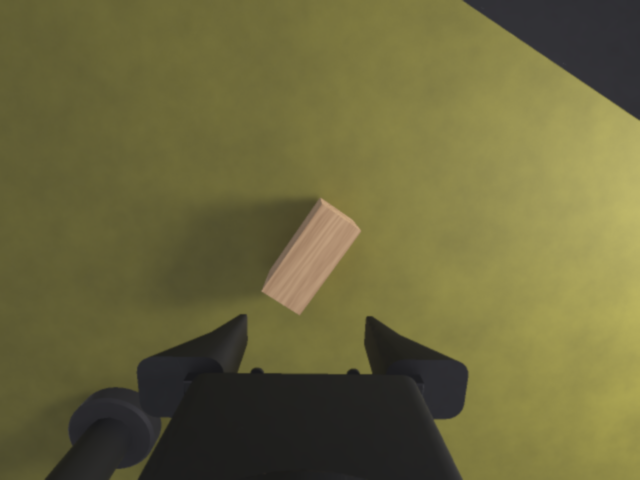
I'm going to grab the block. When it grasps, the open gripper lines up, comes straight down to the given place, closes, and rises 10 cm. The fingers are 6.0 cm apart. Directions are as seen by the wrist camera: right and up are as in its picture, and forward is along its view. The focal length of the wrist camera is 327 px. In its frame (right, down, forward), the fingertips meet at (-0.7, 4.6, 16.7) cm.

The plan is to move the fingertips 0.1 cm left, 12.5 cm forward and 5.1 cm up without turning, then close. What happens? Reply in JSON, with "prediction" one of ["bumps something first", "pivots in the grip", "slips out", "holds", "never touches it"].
{"prediction": "bumps something first"}

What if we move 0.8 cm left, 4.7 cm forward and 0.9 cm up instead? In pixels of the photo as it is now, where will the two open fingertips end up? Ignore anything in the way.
(251, 295) and (343, 297)

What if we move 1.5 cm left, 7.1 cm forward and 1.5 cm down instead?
(248, 323) and (331, 324)
